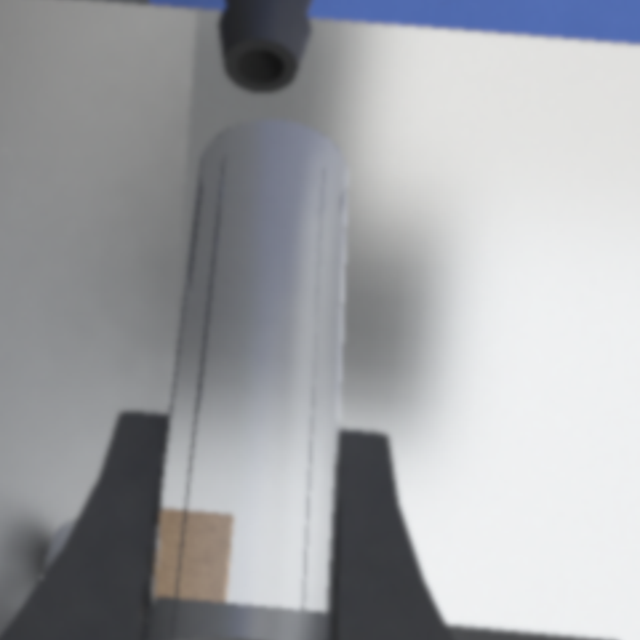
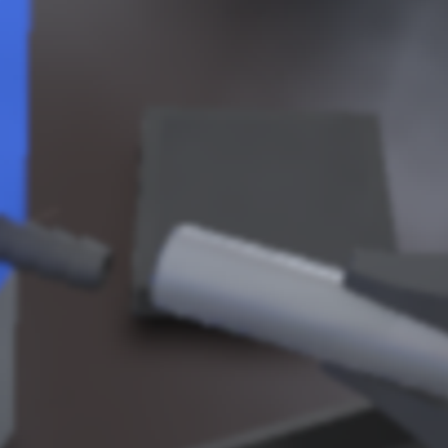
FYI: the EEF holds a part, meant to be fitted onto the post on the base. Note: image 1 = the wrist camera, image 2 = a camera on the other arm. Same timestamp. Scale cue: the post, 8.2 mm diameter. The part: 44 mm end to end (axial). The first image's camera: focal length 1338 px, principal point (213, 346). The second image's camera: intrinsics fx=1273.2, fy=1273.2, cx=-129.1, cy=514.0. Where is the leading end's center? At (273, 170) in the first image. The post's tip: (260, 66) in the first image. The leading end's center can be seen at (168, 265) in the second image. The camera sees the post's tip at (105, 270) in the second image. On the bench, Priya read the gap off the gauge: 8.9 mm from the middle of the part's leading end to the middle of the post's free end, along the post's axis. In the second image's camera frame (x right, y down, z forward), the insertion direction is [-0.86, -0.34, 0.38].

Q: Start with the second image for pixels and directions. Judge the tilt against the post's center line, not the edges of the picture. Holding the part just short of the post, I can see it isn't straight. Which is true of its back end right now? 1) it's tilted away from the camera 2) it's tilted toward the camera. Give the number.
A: 2

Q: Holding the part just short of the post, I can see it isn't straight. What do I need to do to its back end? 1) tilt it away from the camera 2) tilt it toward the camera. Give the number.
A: 1

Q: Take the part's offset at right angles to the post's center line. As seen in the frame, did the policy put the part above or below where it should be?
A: Above

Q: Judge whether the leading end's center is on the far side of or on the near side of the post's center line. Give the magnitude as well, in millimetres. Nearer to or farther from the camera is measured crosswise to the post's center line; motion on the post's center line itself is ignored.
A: far side, 1.1 mm

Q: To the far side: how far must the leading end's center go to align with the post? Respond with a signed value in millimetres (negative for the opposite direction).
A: -1.1

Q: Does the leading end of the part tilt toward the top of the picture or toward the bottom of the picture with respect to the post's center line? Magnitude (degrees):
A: up, 1 degree

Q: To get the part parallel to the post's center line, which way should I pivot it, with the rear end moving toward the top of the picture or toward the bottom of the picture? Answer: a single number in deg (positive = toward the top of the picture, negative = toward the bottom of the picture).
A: 1
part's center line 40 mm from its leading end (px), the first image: (238, 614)
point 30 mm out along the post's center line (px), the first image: (231, 360)
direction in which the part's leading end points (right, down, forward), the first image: [0.08, -0.81, 0.58]
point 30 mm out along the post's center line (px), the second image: (297, 325)
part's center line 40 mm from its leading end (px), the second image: (437, 346)
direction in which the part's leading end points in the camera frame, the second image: [-0.84, -0.36, 0.40]
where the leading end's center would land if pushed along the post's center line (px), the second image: (114, 249)
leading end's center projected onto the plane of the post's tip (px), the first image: (280, 93)

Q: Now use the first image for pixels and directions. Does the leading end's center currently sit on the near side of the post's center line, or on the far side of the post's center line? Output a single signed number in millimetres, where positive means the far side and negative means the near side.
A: 3.0
